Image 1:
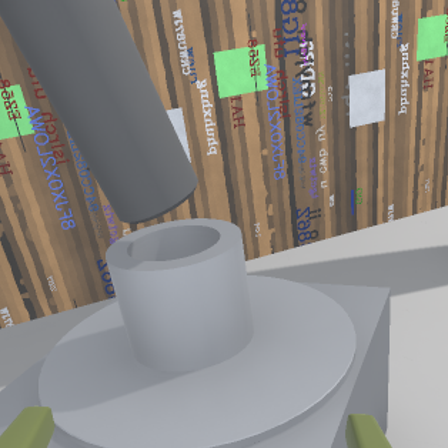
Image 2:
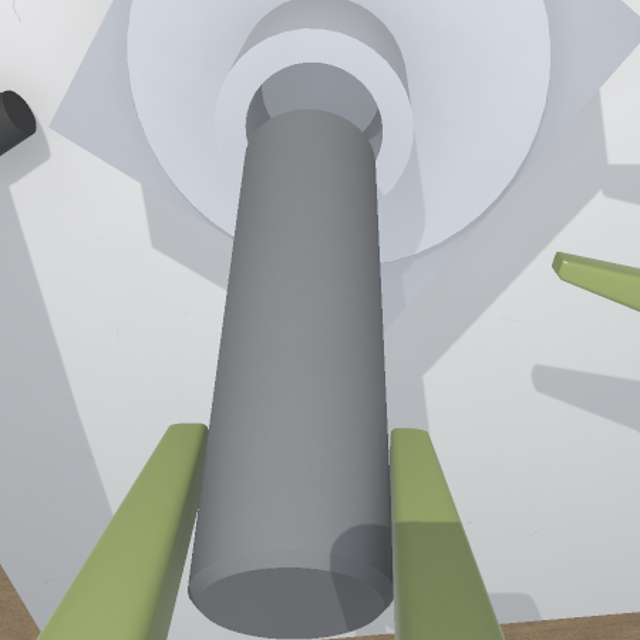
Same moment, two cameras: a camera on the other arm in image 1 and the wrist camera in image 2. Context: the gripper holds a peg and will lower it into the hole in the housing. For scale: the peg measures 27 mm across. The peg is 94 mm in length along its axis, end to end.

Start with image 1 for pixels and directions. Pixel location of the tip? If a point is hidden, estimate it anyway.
[160, 202]
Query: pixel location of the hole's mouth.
[173, 242]
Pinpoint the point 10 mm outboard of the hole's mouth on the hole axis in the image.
[167, 211]
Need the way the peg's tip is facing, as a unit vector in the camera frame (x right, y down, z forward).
[0.38, 0.74, 0.56]
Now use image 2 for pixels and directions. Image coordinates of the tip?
[310, 161]
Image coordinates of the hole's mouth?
[314, 132]
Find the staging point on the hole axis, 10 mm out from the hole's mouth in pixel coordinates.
[311, 148]
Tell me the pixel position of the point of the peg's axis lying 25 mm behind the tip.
[307, 243]
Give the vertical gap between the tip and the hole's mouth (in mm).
13.1
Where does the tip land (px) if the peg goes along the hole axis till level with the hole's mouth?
[314, 139]
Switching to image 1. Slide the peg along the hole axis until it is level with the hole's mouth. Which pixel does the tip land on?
[168, 243]
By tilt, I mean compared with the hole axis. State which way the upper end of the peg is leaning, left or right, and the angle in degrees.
Left, 16 degrees
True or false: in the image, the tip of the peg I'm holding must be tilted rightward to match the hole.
False
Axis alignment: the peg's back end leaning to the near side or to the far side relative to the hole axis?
near side
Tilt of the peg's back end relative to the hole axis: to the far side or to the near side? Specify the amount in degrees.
2 deg to the near side
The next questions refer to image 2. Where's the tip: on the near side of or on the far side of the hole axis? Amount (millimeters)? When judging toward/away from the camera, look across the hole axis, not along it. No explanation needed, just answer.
1.6 mm to the far side
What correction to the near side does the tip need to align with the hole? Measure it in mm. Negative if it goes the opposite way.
1.6
